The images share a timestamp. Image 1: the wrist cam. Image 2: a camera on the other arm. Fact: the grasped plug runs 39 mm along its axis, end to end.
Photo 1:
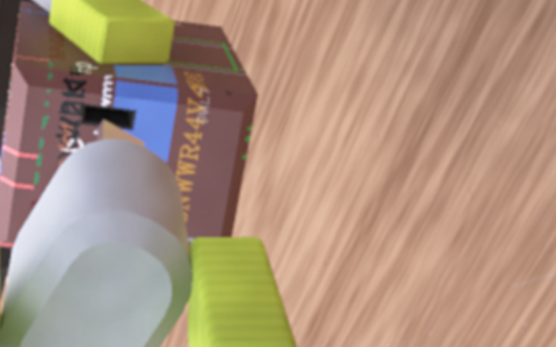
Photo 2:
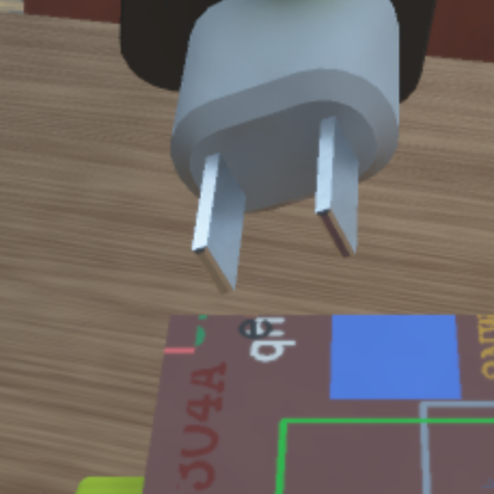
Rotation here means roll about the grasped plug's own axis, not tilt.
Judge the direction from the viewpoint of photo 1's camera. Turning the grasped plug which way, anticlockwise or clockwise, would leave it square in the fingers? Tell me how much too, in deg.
30.3° anticlockwise
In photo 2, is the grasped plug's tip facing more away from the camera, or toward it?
toward
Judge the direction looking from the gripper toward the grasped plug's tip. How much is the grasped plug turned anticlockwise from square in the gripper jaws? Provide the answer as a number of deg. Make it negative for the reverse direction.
-30.3
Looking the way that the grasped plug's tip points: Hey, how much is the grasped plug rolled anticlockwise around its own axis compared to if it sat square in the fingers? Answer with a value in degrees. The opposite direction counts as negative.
-30.3
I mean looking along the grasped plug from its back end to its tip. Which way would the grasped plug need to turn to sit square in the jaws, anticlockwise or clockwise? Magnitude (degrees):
30.3° anticlockwise
